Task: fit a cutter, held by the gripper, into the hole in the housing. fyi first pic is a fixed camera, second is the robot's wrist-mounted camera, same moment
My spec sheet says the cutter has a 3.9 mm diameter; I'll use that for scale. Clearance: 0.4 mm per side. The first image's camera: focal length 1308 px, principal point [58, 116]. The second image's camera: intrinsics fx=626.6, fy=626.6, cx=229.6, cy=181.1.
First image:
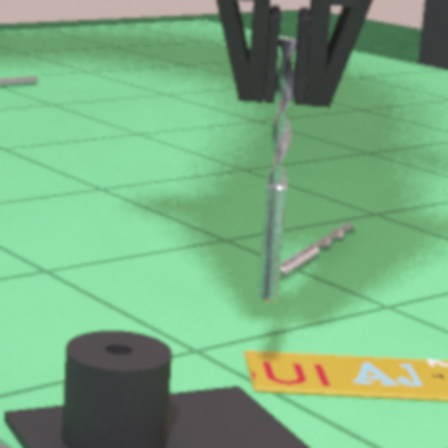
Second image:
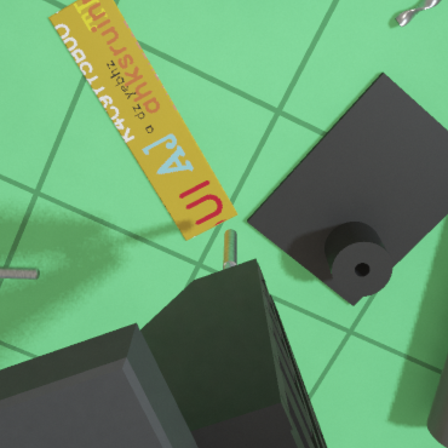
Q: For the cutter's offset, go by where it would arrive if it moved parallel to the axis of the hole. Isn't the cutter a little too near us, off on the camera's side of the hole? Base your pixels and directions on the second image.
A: Yes
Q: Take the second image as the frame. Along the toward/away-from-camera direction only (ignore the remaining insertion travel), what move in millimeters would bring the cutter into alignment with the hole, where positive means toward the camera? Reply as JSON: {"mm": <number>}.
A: {"mm": -20}
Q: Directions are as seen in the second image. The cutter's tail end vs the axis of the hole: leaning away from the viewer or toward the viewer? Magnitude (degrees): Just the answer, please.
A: 0°
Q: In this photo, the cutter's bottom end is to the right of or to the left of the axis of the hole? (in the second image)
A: Left
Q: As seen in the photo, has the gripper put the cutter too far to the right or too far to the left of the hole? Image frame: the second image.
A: It has put it too far to the left.
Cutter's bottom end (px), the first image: [268, 298]
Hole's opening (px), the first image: [118, 349]
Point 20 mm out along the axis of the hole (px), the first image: [124, 238]
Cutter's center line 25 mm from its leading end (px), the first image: [277, 173]
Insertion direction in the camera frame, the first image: [-0.04, 0.98, 0.20]
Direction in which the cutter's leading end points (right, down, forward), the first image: [-0.04, 0.98, 0.20]
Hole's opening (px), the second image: [362, 269]
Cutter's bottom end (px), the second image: [230, 234]
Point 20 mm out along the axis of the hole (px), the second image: [376, 302]
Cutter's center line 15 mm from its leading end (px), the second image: [230, 255]
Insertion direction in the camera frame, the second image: [0.01, -0.31, 0.95]
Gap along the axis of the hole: 0 mm
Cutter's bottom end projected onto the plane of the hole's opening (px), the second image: [230, 234]
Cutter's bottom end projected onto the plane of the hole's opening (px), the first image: [267, 299]
